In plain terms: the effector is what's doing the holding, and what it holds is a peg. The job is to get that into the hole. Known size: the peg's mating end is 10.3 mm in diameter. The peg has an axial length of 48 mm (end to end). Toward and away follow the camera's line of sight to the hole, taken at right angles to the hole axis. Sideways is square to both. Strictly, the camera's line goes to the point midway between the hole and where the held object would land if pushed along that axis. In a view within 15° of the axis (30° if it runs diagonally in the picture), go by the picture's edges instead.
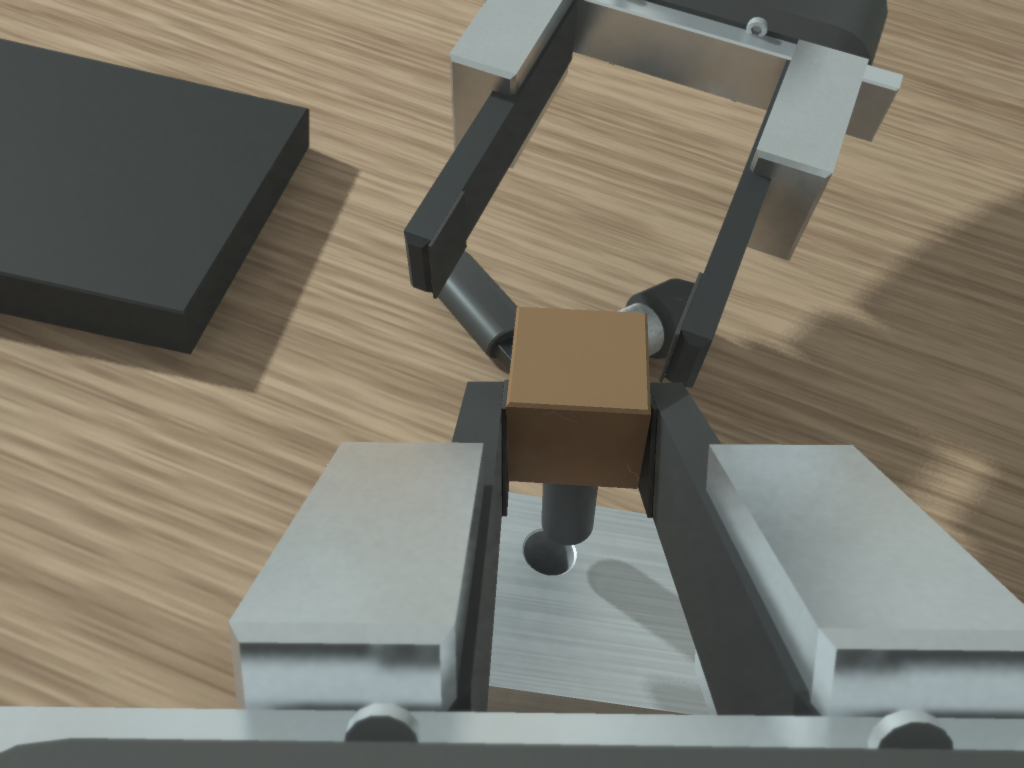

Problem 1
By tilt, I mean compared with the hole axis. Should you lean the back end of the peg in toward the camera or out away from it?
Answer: away
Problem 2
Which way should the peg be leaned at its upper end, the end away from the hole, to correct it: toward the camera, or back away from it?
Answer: Back away from it
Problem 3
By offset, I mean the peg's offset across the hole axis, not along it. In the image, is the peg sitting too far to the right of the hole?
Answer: Yes
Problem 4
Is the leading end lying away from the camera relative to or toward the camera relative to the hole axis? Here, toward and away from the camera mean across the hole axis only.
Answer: Away
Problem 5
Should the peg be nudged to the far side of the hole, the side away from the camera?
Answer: No
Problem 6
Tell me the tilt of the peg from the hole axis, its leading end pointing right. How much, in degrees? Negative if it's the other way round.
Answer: 9.1
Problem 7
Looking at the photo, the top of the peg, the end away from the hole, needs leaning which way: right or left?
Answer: right
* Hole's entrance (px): [549, 551]
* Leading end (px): [567, 522]
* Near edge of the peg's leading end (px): [559, 544]
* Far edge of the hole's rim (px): [557, 531]
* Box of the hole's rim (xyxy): [524, 529, 574, 574]
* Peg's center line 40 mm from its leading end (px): [577, 390]
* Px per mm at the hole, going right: 5.0
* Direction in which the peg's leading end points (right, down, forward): [0.01, 0.66, 0.75]
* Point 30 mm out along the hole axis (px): [583, 462]
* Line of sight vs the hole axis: 33.8°
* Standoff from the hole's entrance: 9 mm
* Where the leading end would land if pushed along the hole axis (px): [557, 546]
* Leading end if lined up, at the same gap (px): [558, 527]
